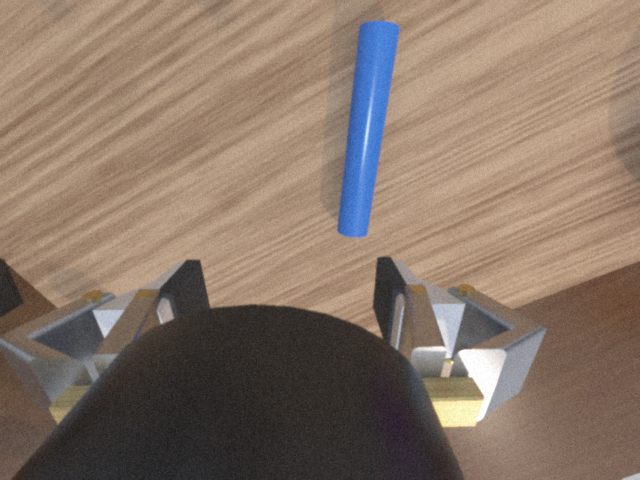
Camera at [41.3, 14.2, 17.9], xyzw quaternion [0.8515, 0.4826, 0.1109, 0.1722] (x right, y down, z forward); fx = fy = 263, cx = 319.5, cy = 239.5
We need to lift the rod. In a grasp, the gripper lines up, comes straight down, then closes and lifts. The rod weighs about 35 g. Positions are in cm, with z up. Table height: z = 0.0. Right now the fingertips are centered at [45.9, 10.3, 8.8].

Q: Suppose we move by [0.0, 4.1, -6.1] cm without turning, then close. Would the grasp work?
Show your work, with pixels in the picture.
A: Open fingertips: [299, 197] and [414, 196]
Their height above the table: 2.7 cm
Way in: clear.
Between the pads: nothing. They close 0.6 cm short of it.
Answer: No
